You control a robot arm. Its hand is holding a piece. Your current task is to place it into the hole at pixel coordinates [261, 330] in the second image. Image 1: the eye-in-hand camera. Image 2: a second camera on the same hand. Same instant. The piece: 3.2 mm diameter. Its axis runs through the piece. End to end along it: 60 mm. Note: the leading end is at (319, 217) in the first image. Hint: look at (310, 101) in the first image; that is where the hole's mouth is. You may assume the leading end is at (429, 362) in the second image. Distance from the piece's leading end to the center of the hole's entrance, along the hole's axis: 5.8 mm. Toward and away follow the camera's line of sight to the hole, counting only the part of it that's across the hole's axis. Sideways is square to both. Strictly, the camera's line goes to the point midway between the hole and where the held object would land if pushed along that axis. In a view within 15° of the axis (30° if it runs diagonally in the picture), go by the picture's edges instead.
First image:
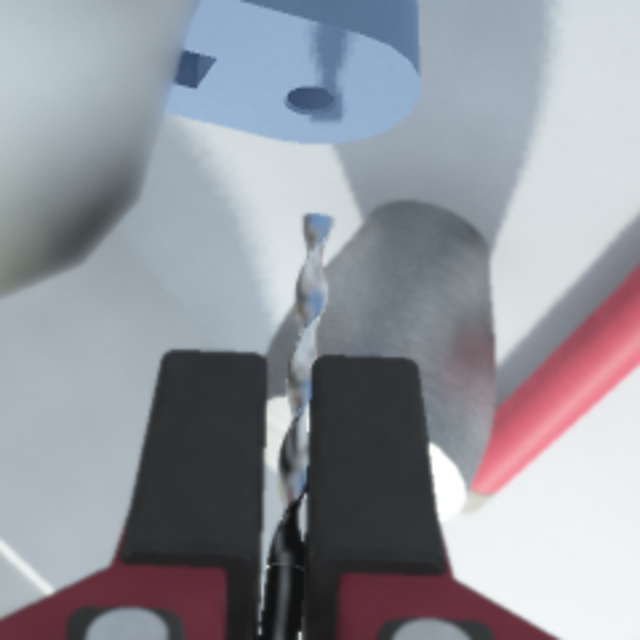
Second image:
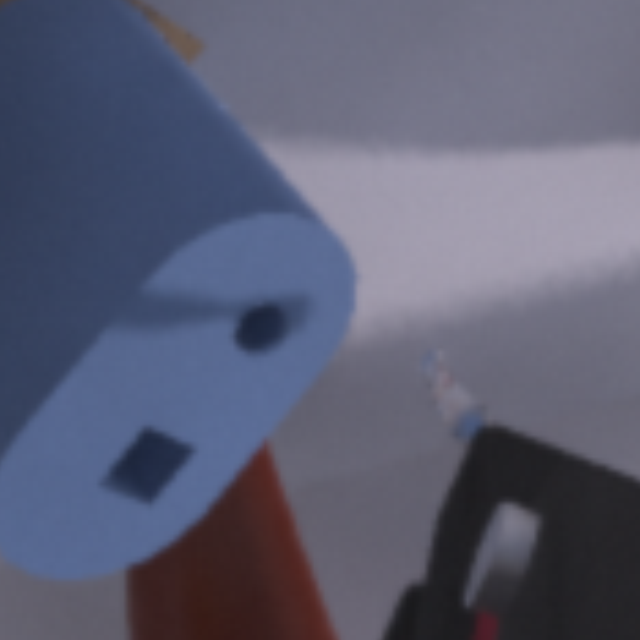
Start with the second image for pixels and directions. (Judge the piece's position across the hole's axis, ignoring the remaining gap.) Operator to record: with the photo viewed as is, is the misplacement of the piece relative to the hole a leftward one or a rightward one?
Rightward

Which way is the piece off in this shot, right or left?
It's off to the right.

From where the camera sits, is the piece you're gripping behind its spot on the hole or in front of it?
Behind

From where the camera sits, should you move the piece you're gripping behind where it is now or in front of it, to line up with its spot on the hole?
In front
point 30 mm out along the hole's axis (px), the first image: (302, 422)
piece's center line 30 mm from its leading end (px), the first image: (289, 533)
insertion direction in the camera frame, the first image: [0.03, -0.80, 0.61]
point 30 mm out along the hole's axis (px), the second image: (466, 599)
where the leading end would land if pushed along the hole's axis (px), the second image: (392, 319)
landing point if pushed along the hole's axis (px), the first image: (320, 164)
